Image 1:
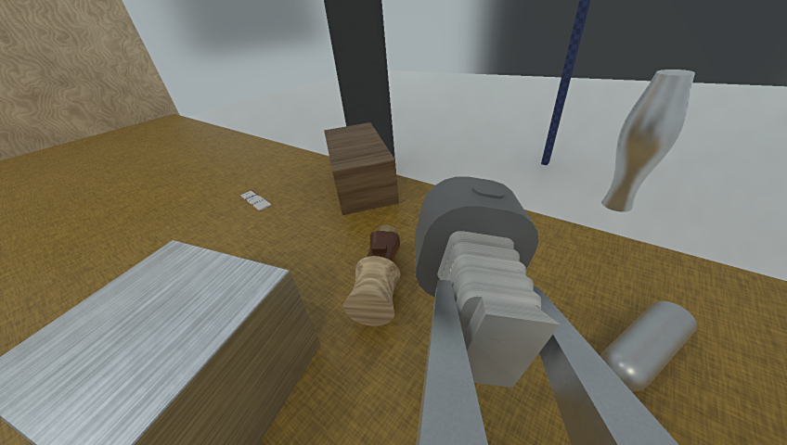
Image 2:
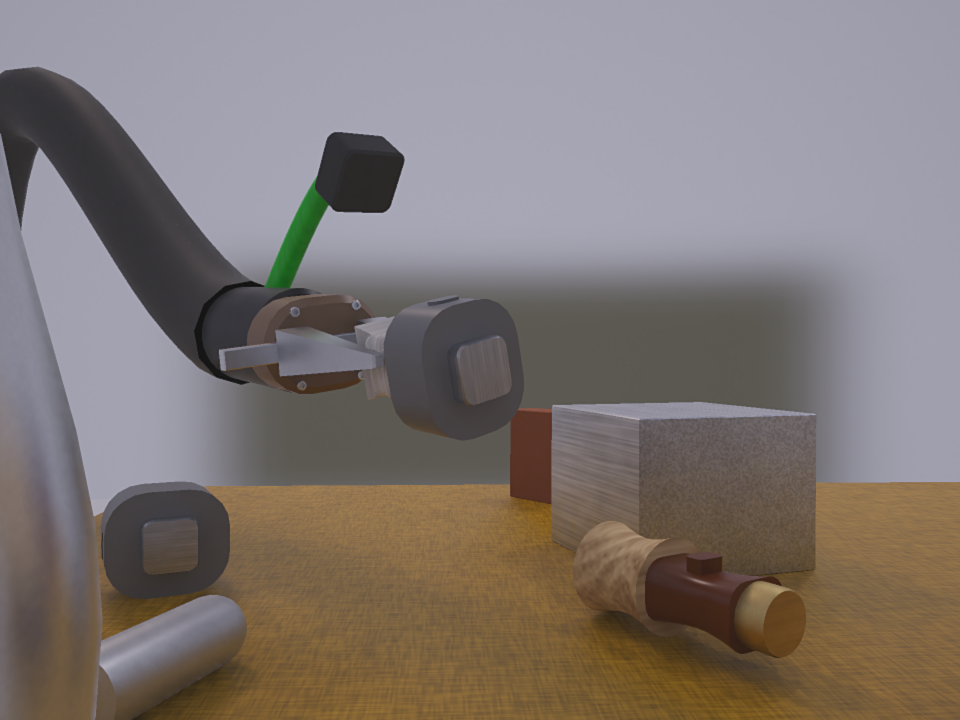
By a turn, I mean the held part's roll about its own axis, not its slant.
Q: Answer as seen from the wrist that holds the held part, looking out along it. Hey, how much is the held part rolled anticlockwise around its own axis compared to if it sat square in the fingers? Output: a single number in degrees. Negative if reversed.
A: -6
